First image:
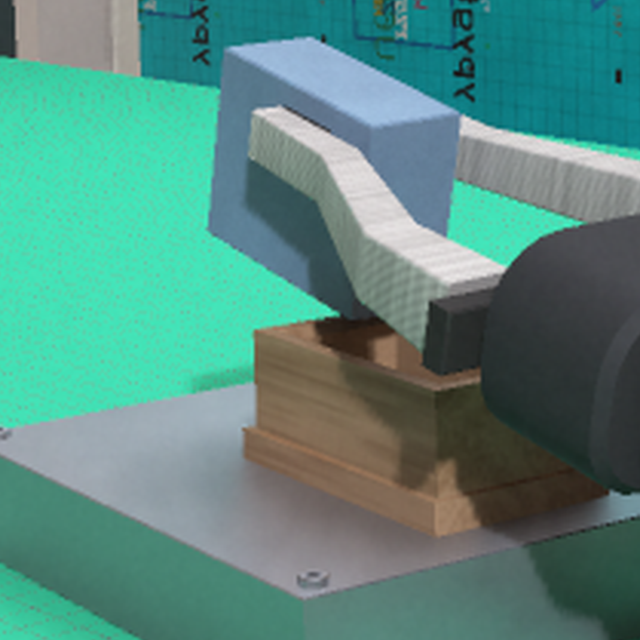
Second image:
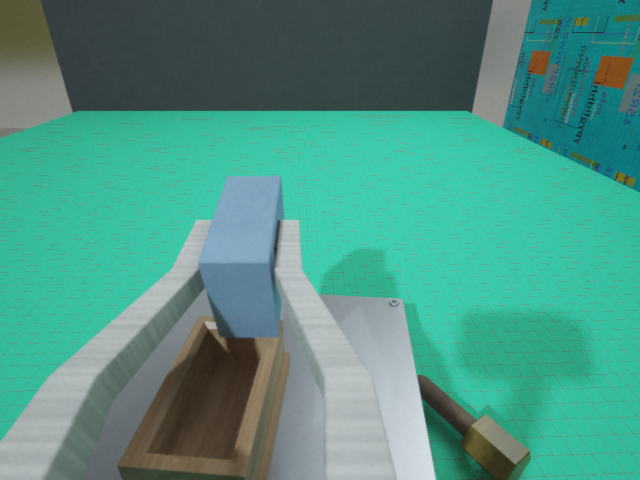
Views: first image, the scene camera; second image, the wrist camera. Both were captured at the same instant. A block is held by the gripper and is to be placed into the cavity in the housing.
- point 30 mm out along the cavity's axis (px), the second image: [205, 309]
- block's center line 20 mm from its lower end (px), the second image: [251, 255]
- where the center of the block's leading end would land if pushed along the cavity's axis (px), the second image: [258, 302]
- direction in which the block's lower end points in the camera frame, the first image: [-0.13, 0.95, 0.29]
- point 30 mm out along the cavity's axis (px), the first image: [414, 190]
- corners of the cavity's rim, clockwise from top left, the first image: [290, 330], [395, 312], [552, 359], [442, 380]
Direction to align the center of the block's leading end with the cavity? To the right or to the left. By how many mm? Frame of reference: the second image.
left, 19.0 mm
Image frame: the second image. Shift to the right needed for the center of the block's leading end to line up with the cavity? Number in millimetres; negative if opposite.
-19.0
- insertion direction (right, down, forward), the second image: [-0.01, 0.88, 0.47]
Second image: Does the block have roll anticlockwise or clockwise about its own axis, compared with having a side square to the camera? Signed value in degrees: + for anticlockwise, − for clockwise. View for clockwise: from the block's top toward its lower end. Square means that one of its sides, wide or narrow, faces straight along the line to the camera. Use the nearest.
-14
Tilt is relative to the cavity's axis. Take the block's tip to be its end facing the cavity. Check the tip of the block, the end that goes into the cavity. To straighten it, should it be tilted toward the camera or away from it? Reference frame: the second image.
Toward the camera
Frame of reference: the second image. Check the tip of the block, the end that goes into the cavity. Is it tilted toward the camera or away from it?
Away from it
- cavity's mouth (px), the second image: [216, 378]
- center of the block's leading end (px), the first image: [320, 267]
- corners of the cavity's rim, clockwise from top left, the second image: [207, 324], [267, 328], [230, 455], [145, 448]
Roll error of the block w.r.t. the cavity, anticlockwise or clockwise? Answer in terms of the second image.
anticlockwise
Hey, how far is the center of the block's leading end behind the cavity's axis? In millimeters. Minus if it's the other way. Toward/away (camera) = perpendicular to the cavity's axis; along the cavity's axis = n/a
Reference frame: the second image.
38.9
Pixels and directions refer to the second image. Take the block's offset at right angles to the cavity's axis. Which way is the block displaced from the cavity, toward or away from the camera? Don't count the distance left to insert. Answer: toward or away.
away
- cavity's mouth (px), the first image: [417, 344]
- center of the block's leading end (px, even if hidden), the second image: [257, 288]
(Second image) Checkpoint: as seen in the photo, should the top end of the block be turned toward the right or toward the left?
right
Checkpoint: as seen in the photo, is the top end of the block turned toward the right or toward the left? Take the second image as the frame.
left
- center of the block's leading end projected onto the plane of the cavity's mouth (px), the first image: [321, 304]
